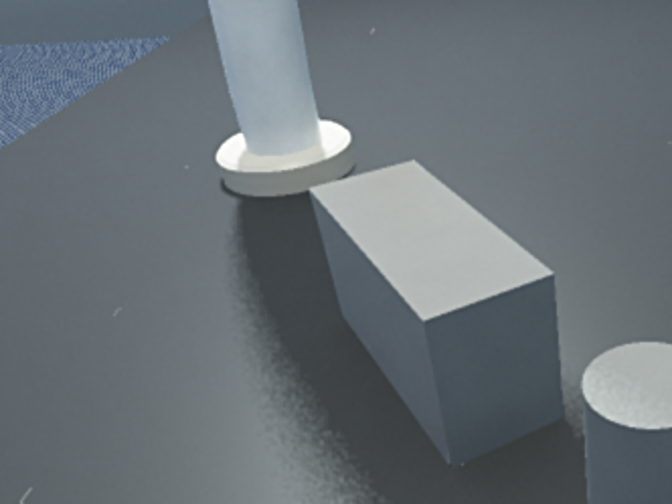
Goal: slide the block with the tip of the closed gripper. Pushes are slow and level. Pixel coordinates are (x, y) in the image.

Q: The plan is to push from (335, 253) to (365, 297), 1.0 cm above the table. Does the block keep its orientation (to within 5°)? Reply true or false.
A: true
